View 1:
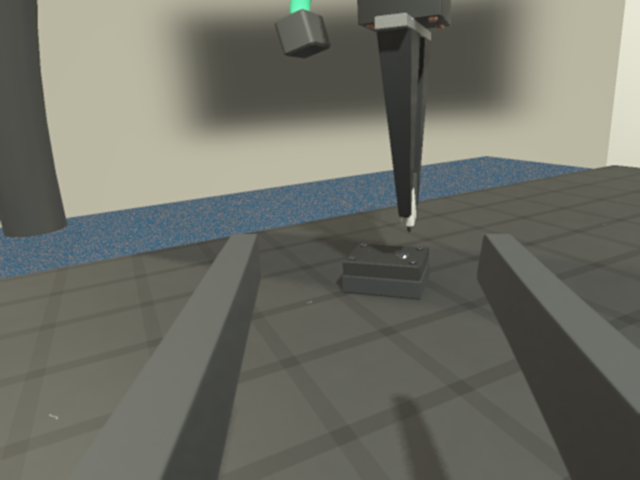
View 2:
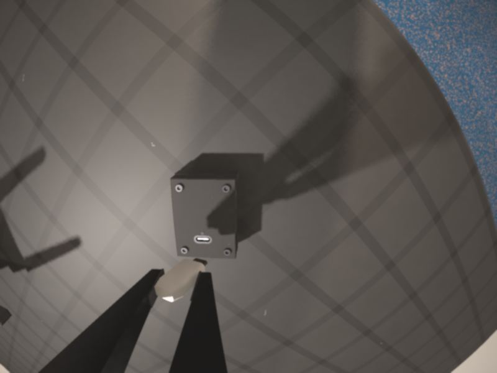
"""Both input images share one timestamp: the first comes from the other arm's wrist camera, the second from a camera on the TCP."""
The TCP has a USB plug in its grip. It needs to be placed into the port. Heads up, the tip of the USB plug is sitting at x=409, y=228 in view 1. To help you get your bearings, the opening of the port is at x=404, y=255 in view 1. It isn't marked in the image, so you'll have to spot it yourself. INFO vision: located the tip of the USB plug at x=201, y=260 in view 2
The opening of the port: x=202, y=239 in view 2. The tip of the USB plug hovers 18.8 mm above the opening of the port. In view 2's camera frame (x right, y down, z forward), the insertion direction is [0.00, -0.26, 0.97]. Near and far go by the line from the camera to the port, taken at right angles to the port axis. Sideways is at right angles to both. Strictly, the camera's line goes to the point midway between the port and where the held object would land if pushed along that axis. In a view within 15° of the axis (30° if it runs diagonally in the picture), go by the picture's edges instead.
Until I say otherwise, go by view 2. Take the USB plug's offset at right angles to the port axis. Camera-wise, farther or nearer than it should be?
Farther
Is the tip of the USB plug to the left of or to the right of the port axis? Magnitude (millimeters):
Right, 3.2 mm
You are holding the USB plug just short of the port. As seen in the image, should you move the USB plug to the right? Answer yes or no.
No
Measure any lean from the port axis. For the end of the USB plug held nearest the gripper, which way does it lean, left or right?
left
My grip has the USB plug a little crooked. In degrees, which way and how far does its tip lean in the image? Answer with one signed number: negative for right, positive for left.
-21°
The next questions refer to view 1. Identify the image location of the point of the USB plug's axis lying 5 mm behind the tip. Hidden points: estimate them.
x=409, y=222
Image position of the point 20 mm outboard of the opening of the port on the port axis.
x=403, y=227
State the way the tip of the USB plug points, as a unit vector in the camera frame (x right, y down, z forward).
[0.19, 0.78, 0.60]
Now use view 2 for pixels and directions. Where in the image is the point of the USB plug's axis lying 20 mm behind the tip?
x=180, y=279
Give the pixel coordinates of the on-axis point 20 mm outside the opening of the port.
x=196, y=256
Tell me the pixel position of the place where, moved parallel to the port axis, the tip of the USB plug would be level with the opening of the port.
x=206, y=244
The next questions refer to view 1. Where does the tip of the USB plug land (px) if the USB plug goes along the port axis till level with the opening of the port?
x=410, y=255
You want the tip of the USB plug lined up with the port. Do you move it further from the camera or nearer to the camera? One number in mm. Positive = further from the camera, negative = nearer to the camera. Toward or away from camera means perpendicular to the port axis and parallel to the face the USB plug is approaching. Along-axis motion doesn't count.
-1.3
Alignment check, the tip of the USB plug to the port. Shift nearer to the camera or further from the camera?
Nearer
